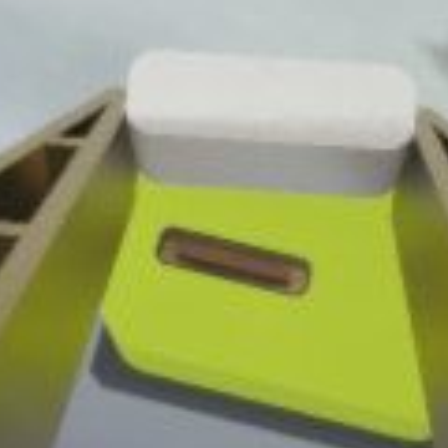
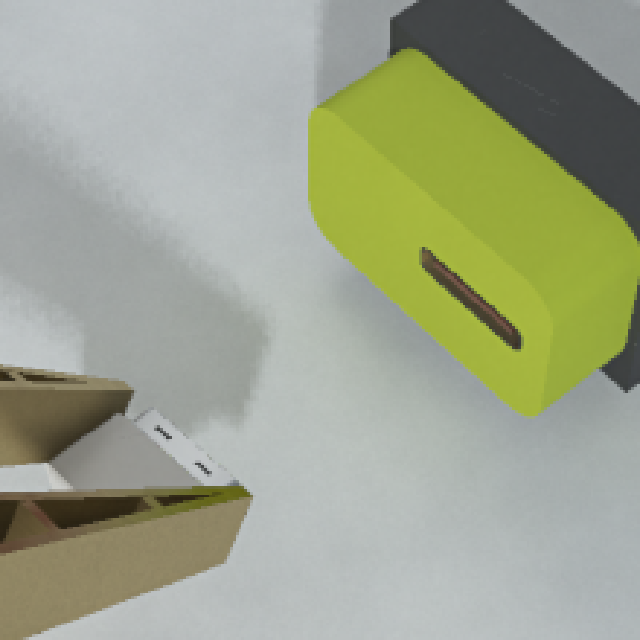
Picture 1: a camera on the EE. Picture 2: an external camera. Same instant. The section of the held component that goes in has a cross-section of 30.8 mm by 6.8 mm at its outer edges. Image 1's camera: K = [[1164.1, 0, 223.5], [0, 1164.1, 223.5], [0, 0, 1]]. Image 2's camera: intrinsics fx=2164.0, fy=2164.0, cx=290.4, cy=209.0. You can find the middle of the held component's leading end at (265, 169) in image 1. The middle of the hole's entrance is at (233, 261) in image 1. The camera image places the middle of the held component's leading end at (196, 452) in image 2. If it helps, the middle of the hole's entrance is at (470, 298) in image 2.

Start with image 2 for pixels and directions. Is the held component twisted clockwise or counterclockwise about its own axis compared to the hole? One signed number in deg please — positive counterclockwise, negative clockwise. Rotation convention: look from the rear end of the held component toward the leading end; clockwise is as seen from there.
+10
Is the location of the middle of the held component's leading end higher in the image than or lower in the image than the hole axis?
higher
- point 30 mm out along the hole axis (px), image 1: (232, 217)
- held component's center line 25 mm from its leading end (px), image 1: (270, 101)
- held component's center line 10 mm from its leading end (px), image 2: (159, 479)
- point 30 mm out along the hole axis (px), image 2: (369, 372)
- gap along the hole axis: 72.8 mm
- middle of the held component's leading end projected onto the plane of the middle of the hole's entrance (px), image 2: (451, 269)
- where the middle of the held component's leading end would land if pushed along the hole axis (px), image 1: (257, 289)
